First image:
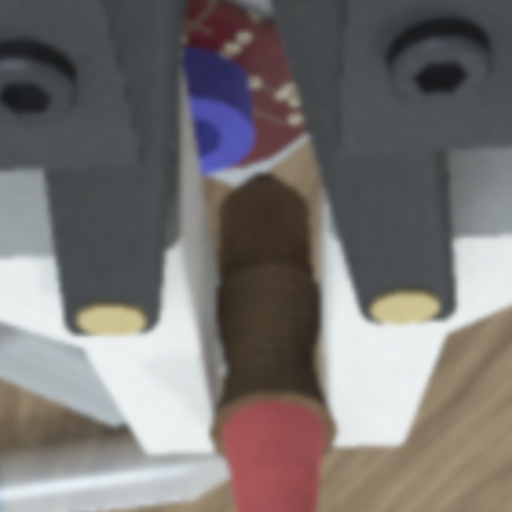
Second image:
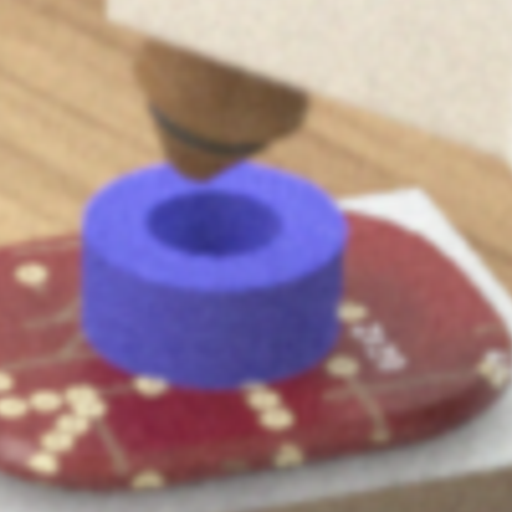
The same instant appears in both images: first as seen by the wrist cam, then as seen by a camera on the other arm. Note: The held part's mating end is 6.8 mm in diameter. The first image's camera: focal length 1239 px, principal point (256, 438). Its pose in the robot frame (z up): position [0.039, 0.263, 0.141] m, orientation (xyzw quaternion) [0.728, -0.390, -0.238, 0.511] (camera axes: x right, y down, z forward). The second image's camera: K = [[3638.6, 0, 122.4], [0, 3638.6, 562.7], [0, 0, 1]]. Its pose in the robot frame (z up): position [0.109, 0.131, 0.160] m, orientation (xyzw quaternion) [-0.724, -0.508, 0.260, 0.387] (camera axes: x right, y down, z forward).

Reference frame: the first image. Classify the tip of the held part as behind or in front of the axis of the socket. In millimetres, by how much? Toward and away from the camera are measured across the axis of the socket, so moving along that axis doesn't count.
in front, 3.3 mm

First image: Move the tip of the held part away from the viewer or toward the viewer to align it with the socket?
away

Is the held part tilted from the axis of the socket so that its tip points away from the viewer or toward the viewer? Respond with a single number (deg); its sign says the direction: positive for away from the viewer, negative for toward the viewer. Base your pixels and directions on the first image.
16

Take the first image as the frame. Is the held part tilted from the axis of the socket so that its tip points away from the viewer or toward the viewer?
away

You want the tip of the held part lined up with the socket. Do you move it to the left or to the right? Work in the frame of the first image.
left
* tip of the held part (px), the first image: (262, 181)
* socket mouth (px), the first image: (186, 139)
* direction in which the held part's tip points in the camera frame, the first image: [-0.03, -0.79, 0.61]
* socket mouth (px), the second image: (214, 223)
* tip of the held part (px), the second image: (192, 166)
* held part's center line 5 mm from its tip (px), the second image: (219, 90)
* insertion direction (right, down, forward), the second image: [-0.02, 0.82, 0.57]
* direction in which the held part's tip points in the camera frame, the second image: [-0.27, 0.71, 0.65]
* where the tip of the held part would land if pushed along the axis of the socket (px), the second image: (188, 299)
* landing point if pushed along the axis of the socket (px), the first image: (258, 117)

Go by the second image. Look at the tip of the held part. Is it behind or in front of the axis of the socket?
in front

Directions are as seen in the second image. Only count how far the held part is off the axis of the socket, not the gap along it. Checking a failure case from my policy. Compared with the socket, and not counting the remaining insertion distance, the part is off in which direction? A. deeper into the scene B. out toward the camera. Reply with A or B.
B
